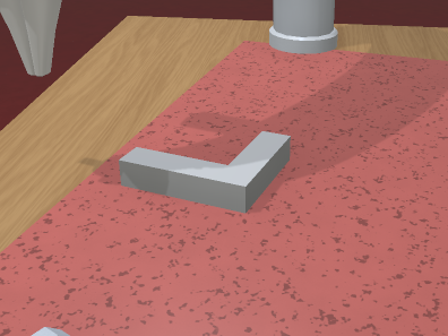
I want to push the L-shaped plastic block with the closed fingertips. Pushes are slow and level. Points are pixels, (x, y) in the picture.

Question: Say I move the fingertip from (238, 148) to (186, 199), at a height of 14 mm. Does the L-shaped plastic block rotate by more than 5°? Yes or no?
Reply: No
